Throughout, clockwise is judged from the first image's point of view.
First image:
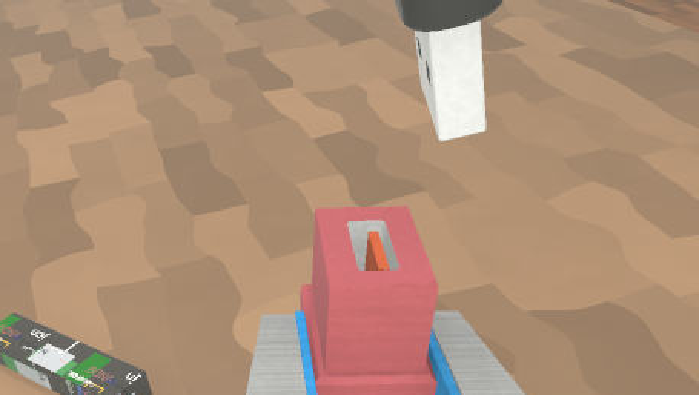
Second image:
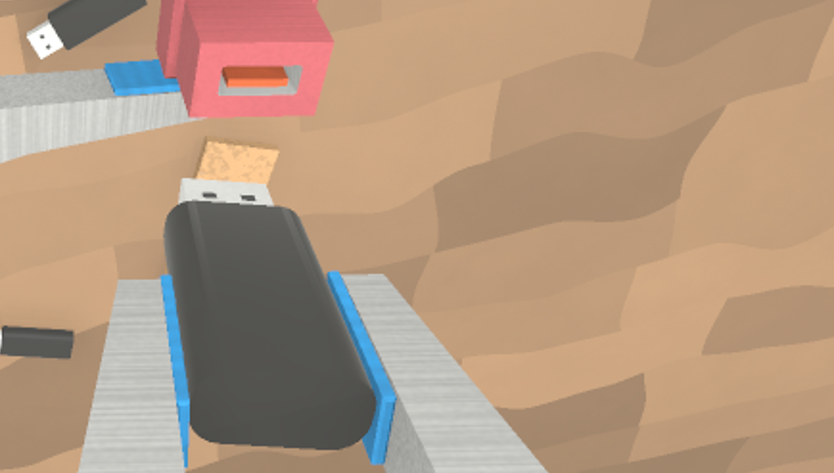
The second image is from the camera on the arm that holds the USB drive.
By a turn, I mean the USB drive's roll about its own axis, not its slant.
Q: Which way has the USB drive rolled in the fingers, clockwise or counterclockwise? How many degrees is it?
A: Clockwise, 6 degrees
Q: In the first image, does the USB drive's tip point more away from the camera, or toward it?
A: Away
